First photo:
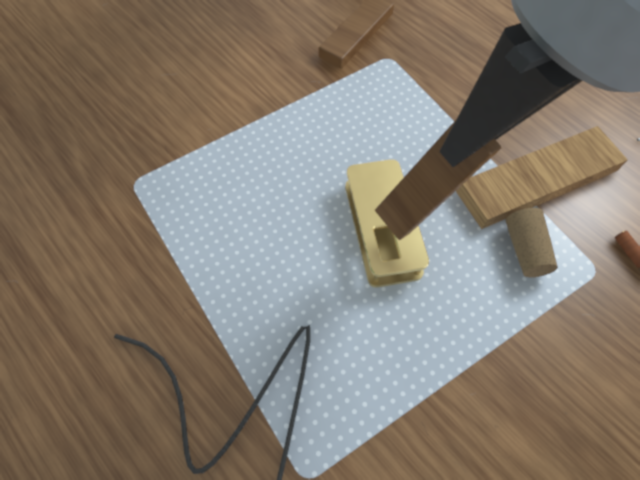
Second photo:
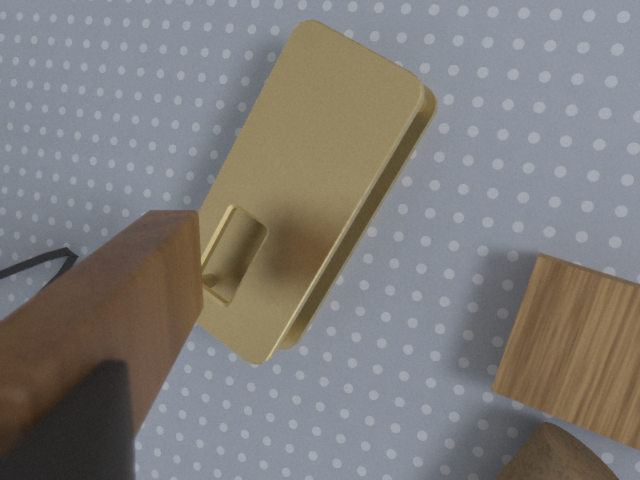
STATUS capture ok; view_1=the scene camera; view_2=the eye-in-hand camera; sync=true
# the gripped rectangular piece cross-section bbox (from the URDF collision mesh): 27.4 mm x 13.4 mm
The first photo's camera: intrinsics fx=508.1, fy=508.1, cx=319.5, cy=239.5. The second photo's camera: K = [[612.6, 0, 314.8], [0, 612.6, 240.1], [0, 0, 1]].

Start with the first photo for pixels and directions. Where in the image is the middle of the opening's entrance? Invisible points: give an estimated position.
[386, 242]
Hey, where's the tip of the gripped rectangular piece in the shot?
[391, 222]
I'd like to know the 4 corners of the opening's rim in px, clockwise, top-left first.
[373, 227], [391, 224], [400, 257], [382, 260]
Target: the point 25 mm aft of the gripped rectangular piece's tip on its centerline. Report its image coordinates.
[411, 202]
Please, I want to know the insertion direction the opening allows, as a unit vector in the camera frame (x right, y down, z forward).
[-0.01, 0.45, 0.89]
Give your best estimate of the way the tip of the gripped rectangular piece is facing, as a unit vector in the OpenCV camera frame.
[-0.40, 0.49, 0.78]
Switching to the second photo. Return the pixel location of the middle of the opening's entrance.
[228, 256]
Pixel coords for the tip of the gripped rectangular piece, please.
[176, 260]
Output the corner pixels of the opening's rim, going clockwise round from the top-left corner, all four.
[232, 204], [268, 229], [225, 306], [191, 281]
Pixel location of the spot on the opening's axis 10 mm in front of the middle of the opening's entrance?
[211, 258]
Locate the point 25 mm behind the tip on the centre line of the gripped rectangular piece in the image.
[149, 293]
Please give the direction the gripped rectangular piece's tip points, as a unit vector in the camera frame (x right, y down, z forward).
[0.01, -0.25, 0.97]
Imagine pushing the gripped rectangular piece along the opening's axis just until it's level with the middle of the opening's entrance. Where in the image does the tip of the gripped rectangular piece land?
[230, 253]
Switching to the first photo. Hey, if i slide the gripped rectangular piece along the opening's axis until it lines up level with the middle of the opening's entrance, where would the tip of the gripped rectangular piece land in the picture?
[386, 241]
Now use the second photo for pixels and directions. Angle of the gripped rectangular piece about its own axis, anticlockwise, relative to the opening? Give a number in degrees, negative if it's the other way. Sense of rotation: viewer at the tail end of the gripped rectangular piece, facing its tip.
30
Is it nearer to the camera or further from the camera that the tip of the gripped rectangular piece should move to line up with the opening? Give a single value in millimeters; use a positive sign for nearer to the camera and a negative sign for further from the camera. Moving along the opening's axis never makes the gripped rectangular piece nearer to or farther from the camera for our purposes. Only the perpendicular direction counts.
-0.6
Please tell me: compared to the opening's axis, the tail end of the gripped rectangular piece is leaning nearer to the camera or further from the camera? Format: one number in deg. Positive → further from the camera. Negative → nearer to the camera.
-19
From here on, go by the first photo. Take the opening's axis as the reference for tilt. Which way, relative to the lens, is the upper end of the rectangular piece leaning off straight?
Away from the lens
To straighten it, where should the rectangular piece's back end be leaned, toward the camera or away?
It should be leaned toward the camera.
